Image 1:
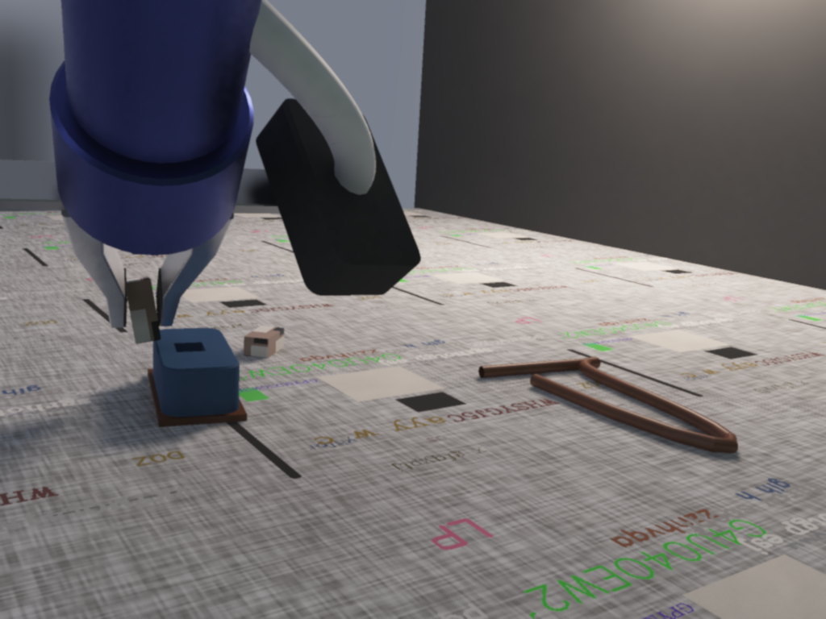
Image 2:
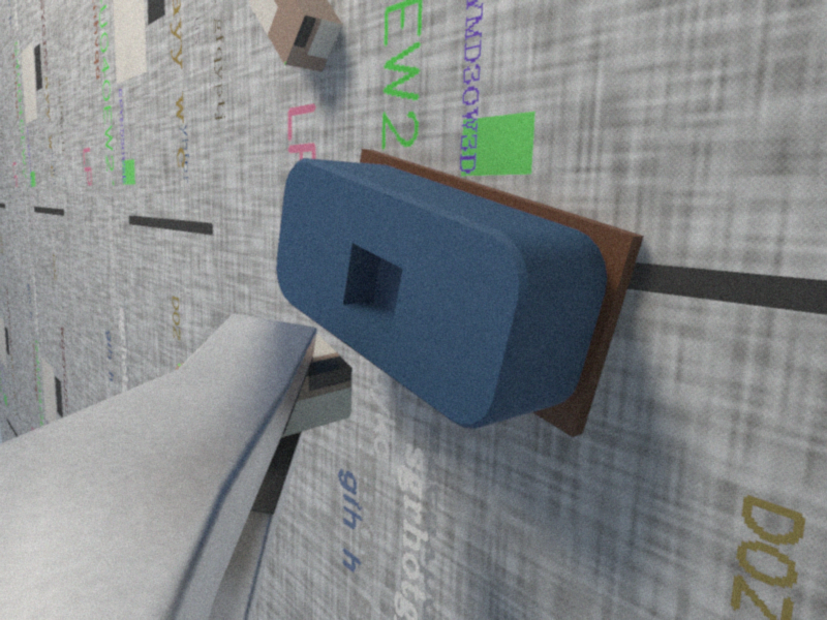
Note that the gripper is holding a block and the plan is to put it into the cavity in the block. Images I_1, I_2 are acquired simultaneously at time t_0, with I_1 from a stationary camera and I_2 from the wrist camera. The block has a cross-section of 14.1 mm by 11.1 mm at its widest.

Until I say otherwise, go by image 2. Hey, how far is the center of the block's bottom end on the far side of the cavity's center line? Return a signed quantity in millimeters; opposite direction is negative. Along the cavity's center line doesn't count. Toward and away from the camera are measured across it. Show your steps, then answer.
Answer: Image 2: tip at (336, 374), cavity at (370, 287)
Image 1: tip at (147, 340), cavity at (189, 347)
Let g be the gap along the axis, d the offset away from image 2's camera, and s the offset downward in image 2
s ≈ 15.5 mm
In image 2 it looks 7.8 mm out along the axis: 0.8 g + 0.59 d - 0.05 s = 7.8
In image 1 it looks -18.2 mm across the axis (right is positive): -0.54 d - 0.84 s = -18.2
Solving: g = 3.6 mm, d = 9.6 mm
Final answer: 9.6

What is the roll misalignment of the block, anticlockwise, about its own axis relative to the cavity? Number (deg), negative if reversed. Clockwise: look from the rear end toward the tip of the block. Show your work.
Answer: Across its tip, its midline runs from (336, 395) to (337, 352)
Matched to the cavity, that would run from (336, 395) to (337, 352)
So it's rolled about 0°
Final answer: 0

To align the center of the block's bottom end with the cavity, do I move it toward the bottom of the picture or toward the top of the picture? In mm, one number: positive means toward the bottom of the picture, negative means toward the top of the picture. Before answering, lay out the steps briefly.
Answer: Tip at (336, 374), cavity at (370, 287)
Gap along the axis ≈ 3.6 mm
Pushed straight in, it lands at (352, 371)
Its miss has a component of 80.7 px toward the bottom of the picture
Scale that way ≈ 5.2 px/mm
Offset = 80.7 / 5.2 = 15.5 mm
Final answer: -15.5

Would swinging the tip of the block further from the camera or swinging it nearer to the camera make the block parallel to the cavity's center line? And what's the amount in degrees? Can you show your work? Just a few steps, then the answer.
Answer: Tip at (336, 374)
10 mm back along its center line: (287, 386)
If it were straight, that would be at (291, 382)
The difference has a component of 4.6 px further from the camera
At about 2.64 px/mm, that's 4.6 / 2.64 = 1.7 mm
Its rear end leans asin(1.7 / 10) = 10° that way, so its tip points nearer to the camera
Final answer: further, 10°

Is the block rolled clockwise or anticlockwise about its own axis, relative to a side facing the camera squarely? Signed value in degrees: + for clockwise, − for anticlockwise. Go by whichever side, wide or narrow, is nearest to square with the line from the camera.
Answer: 33

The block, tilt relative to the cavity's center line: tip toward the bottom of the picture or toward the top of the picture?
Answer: up

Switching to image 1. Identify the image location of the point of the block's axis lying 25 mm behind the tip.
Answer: (138, 285)

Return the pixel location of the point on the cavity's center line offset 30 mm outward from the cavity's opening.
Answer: (189, 283)

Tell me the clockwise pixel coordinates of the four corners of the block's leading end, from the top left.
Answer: (136, 340), (158, 336), (159, 340), (137, 343)

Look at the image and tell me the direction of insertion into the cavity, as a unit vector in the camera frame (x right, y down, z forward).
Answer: [-0.06, 0.97, 0.21]

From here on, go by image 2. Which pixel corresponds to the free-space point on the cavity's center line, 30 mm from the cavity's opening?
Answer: (216, 299)

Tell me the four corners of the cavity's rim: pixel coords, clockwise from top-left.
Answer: (352, 242), (402, 268), (390, 335), (342, 304)

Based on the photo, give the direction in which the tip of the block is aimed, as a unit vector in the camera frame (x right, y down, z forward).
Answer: [0.85, -0.17, 0.50]

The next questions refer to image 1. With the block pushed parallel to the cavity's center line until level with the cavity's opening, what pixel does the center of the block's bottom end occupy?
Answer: (147, 347)
